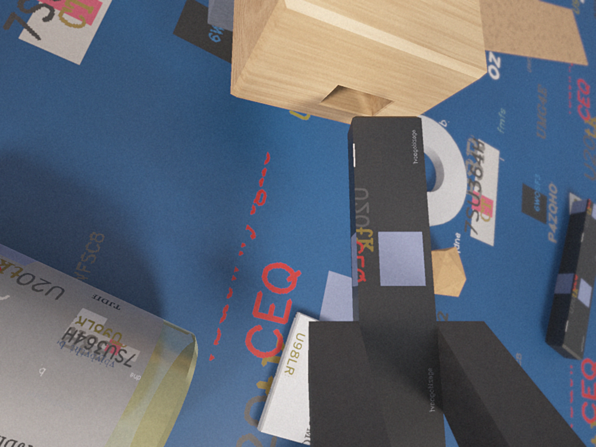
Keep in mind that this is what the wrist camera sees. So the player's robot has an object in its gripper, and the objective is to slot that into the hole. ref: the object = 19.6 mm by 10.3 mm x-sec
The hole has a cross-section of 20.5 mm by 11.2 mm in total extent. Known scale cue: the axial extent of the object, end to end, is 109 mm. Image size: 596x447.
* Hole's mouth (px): (356, 102)
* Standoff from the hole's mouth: 10.1 mm
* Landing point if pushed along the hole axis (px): (381, 92)
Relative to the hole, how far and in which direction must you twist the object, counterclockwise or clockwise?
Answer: Twist it 25° clockwise.
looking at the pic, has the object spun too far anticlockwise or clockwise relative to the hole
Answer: anticlockwise
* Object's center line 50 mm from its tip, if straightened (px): (391, 293)
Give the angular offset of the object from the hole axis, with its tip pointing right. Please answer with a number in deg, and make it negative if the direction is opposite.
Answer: 0
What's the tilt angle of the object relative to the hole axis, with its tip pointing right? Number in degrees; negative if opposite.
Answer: 0
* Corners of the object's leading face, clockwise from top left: (355, 116), (415, 116), (407, 128), (351, 128)
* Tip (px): (382, 122)
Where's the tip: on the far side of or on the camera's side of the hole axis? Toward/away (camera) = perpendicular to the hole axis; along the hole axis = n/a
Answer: Camera's side
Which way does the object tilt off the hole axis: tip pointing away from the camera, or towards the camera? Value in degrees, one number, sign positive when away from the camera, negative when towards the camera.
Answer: 0
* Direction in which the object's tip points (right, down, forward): [0.00, -0.98, 0.19]
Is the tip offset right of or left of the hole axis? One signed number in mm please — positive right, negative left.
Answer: 7.6
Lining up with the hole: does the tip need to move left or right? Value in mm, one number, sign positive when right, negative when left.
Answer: -7.6
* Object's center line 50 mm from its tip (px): (391, 293)
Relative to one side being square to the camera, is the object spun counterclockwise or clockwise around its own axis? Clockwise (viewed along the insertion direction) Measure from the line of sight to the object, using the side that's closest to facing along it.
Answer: Clockwise
